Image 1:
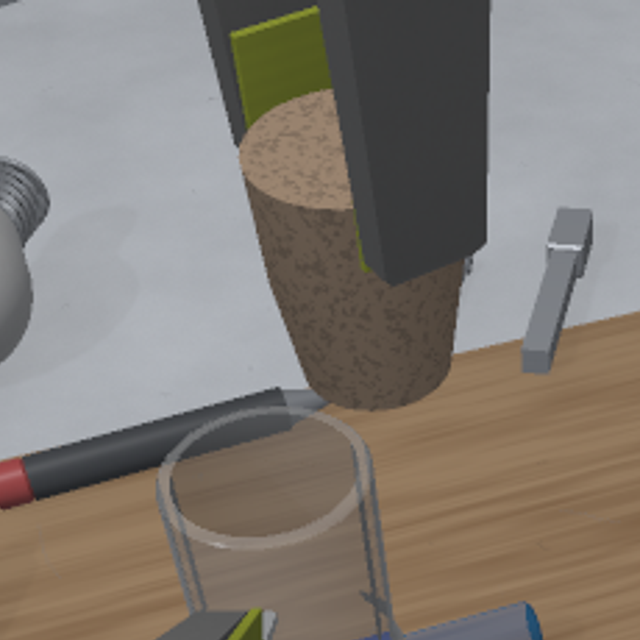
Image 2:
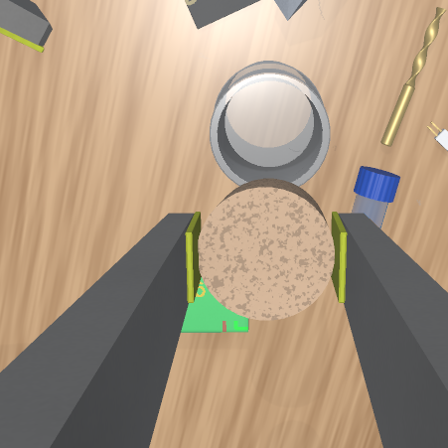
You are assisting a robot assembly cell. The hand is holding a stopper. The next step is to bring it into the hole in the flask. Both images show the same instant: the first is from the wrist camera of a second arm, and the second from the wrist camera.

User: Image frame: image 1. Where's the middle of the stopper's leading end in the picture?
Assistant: (377, 362)
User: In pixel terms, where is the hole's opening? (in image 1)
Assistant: (264, 472)
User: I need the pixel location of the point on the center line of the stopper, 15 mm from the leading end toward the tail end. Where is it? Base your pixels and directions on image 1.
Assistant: (368, 281)
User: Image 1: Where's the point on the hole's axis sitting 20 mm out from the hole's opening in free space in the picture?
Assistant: (242, 368)
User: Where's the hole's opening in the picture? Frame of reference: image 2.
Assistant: (269, 134)
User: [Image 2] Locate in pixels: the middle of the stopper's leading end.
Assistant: (271, 220)
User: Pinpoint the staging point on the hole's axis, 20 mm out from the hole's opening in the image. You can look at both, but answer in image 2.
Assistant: (270, 143)
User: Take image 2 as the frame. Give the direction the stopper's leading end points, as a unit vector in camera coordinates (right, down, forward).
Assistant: [0.05, -0.24, 0.97]
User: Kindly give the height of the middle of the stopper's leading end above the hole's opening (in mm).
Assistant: 11 mm
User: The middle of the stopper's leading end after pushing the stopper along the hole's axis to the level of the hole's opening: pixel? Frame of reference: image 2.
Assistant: (271, 211)
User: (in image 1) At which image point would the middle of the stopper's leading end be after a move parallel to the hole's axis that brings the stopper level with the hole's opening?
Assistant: (384, 418)
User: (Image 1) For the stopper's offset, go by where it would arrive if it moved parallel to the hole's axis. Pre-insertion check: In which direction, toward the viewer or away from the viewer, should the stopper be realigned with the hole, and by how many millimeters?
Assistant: Toward the viewer, 9 mm
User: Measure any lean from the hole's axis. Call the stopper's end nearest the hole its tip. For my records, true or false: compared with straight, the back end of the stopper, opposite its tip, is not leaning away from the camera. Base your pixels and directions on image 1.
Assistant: True
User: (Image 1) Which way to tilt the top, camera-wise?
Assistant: Away from the camera.
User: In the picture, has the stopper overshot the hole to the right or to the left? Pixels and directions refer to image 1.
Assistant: It has overshot to the right.
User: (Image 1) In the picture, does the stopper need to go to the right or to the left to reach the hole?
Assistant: It needs to go to the left.
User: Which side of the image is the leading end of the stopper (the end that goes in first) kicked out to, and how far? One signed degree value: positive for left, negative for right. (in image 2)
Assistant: -2.7°
